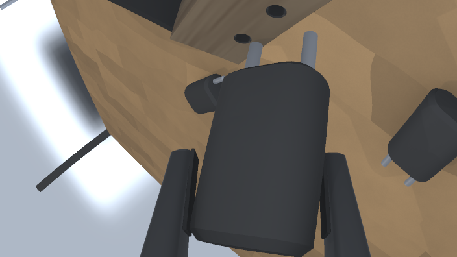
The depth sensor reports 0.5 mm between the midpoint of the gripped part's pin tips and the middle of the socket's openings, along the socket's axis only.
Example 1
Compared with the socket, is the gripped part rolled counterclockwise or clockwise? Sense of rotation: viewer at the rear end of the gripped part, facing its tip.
Clockwise
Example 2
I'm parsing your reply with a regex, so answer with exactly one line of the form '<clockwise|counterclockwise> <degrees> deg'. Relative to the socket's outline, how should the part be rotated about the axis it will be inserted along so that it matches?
counterclockwise 28 deg
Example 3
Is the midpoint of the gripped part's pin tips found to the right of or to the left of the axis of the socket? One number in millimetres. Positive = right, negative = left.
8.1
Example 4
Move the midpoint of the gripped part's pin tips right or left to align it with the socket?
Left
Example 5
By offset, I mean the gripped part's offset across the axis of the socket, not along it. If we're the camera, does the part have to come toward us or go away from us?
toward us
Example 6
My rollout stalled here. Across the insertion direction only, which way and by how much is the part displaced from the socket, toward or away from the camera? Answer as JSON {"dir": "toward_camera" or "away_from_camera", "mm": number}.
{"dir": "away_from_camera", "mm": 4.9}
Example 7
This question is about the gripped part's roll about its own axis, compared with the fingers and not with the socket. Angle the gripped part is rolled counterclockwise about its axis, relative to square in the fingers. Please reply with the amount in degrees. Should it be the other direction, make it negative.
29
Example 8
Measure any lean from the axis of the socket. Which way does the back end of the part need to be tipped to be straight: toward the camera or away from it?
The back end needs to be tipped away from the camera.
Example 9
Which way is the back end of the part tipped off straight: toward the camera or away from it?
The back end is tipped toward the camera.
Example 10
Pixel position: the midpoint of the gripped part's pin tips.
x=282, y=39
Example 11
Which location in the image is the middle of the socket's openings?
x=258, y=26
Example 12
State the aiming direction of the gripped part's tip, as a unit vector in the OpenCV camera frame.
[0.16, -0.94, 0.29]
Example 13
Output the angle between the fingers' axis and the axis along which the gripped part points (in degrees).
12
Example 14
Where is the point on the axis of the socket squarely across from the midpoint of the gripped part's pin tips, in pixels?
x=257, y=27
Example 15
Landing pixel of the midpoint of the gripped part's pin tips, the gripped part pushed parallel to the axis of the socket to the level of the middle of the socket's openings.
x=282, y=38
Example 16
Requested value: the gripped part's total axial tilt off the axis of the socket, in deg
6
